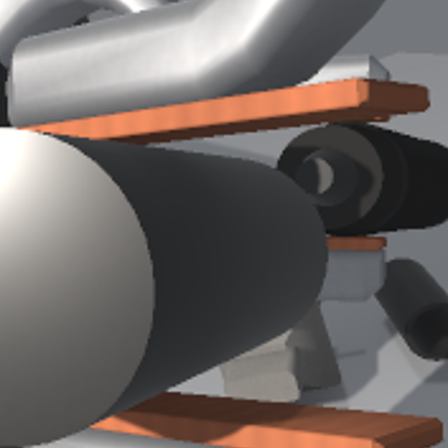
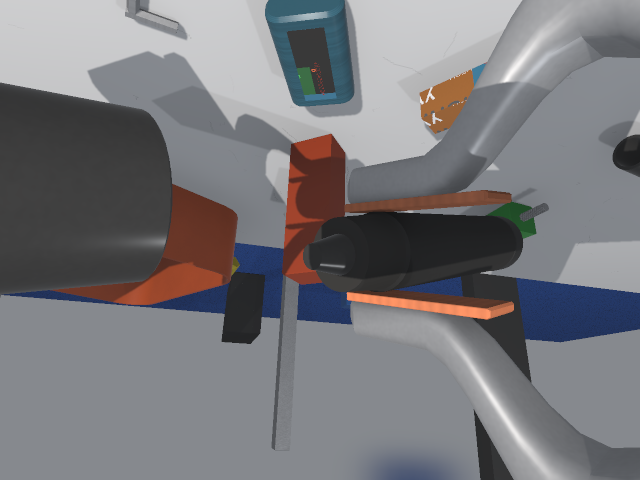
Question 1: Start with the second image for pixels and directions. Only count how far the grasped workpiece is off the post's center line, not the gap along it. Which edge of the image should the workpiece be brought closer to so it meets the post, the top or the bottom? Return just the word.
bottom
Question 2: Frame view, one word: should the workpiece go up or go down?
down
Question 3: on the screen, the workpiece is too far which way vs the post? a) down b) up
b
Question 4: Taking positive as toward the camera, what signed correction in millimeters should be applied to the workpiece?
-1 mm
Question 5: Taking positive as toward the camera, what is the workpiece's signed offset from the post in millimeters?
+1 mm
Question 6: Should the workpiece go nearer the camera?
No
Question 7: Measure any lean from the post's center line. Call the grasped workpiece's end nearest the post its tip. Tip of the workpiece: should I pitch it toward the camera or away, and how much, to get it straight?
Away, 3°
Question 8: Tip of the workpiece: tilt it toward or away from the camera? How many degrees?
Away, 3°
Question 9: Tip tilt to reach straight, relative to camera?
3° away from the camera.
